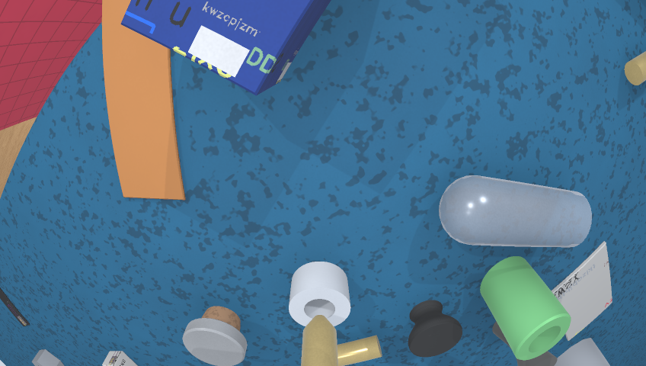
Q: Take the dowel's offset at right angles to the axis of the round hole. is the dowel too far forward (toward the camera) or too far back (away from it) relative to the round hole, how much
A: too far forward, 1 mm
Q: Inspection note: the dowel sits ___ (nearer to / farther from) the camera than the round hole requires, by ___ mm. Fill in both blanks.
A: Nearer to, 1 mm
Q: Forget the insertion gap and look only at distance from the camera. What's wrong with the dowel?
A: Too close to the camera.
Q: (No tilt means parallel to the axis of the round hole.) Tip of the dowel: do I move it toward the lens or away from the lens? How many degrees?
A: Toward the lens, 3.3°
